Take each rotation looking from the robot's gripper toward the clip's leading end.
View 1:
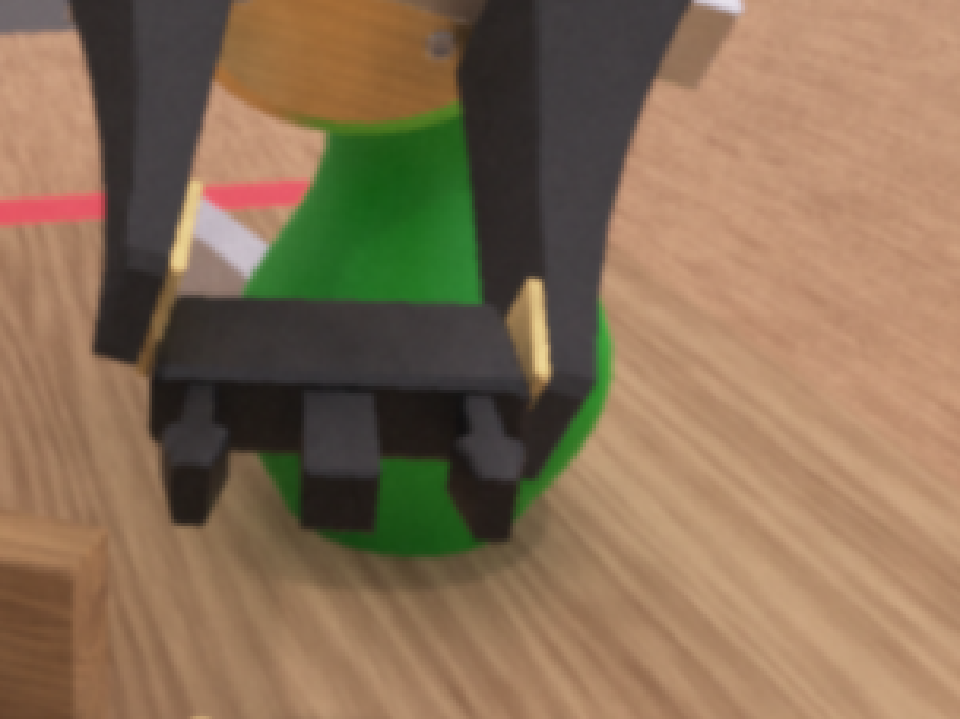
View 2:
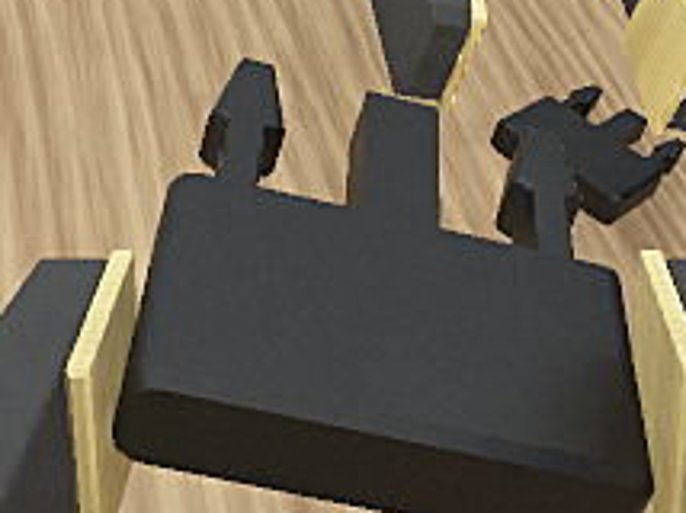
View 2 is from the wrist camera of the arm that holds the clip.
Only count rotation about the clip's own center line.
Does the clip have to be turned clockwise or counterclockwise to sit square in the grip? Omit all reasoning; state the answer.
Counterclockwise
